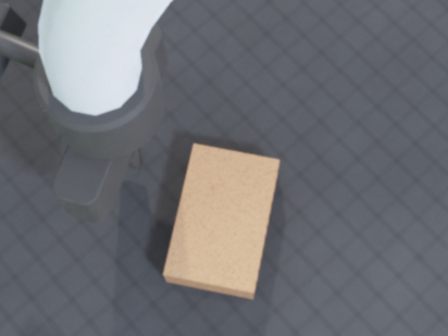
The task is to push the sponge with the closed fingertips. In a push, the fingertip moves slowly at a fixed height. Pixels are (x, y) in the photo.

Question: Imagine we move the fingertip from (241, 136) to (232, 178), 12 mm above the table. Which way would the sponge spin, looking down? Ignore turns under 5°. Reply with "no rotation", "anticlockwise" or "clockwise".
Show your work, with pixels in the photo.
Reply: In the photo, it goes mostly down.
The center of mass is at (223, 220).
The push's line passes through the center of mass.
Pushing down, through the center of mass, slides it with almost no turn.
Answer: no rotation
